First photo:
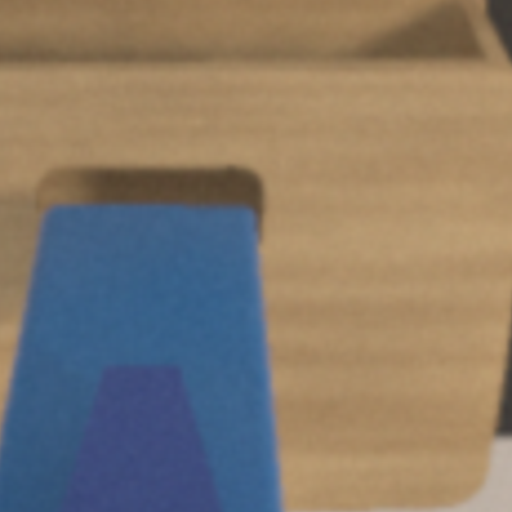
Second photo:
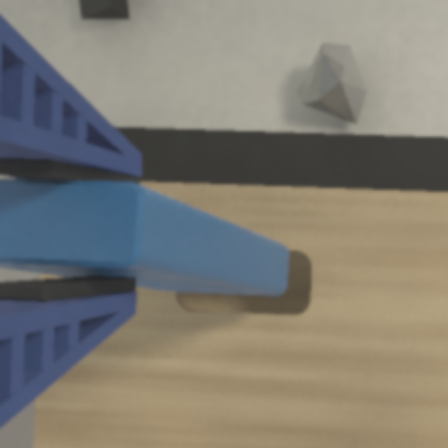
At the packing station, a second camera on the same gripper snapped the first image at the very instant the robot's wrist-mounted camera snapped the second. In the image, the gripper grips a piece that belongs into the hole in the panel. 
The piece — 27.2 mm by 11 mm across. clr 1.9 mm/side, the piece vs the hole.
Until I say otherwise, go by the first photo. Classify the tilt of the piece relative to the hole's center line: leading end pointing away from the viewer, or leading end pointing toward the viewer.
Away
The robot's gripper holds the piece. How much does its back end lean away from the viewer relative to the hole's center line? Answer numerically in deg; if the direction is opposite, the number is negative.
-6
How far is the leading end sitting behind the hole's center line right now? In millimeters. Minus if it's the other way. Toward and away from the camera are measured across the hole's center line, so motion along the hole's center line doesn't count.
-3.3
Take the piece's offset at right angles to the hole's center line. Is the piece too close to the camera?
Yes.
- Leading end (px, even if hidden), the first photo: (149, 242)
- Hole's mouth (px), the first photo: (150, 213)
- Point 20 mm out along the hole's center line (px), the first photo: (151, 294)
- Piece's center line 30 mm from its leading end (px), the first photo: (143, 358)
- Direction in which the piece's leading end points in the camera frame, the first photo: [0.03, -0.31, 0.95]
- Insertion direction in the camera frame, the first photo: [0.00, -0.41, 0.91]
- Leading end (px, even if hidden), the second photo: (225, 267)
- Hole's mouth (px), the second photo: (243, 280)
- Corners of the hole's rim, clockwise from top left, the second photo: (177, 245), (312, 250), (310, 316), (174, 311)
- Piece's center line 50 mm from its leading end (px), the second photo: (120, 241)
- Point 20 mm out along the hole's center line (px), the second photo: (215, 284)
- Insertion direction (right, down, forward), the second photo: [0.05, 0.01, 1.00]
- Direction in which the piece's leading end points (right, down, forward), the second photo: [0.07, 0.11, 0.99]
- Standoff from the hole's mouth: 12.9 mm
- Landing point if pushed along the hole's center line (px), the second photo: (243, 266)
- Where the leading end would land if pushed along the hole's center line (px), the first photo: (148, 192)
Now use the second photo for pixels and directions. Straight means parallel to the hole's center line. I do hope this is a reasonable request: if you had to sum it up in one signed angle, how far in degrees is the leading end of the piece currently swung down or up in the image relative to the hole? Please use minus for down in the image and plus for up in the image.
-6°
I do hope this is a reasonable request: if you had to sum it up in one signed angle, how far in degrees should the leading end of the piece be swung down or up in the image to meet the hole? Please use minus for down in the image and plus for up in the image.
+6°
